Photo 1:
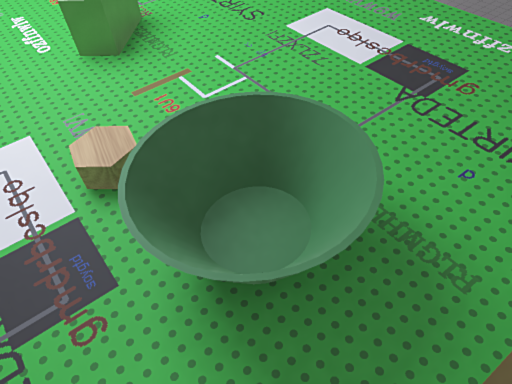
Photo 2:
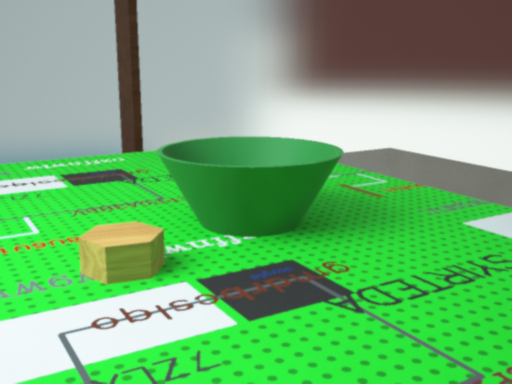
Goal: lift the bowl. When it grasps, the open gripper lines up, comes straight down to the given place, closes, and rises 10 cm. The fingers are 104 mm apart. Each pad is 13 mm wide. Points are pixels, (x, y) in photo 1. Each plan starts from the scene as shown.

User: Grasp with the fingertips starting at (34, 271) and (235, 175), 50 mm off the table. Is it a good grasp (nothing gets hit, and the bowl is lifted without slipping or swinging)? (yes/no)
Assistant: no

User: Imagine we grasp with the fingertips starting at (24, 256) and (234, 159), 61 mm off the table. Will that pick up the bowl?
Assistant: No

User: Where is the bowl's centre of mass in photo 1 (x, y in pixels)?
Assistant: (253, 204)
